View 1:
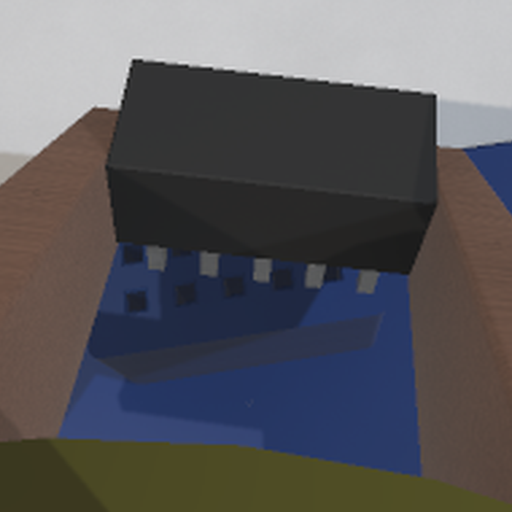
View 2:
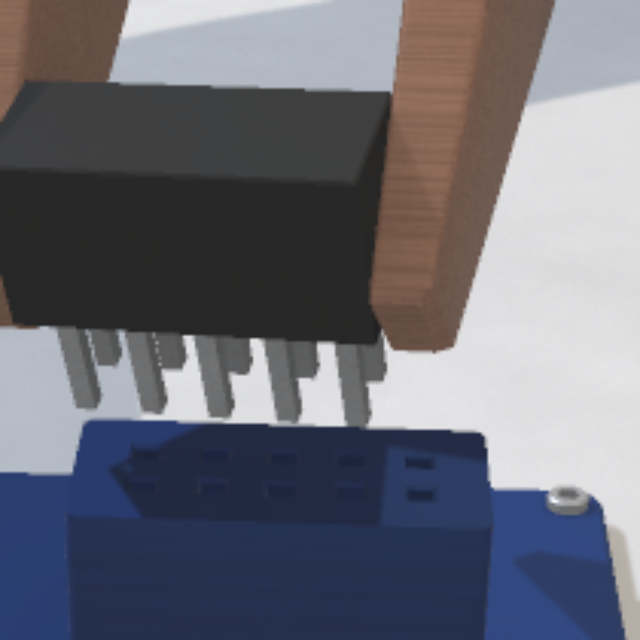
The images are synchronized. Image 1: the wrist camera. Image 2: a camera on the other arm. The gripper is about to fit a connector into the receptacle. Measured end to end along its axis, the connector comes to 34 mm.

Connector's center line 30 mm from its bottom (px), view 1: [276, 145]

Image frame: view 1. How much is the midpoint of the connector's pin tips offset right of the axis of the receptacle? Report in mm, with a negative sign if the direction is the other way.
+6.2

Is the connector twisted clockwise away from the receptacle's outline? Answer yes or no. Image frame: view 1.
Yes

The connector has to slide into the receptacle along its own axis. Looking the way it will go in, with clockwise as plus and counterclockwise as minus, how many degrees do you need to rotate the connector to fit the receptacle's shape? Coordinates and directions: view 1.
-13°
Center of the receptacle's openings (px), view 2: [282, 471]
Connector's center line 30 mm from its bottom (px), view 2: [189, 162]
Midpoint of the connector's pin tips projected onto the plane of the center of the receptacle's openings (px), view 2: [231, 464]
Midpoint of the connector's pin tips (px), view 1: [264, 250]
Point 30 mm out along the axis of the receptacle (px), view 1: [211, 211]
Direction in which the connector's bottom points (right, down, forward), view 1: [-0.09, 0.62, 0.78]
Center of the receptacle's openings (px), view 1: [230, 261]
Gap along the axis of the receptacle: 9.6 mm
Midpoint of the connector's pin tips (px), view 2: [231, 389]

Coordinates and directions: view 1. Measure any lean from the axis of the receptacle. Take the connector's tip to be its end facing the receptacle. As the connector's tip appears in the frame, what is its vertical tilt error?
Tip tilted down
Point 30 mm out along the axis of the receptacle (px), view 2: [286, 226]
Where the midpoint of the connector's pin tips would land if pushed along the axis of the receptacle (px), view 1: [267, 264]
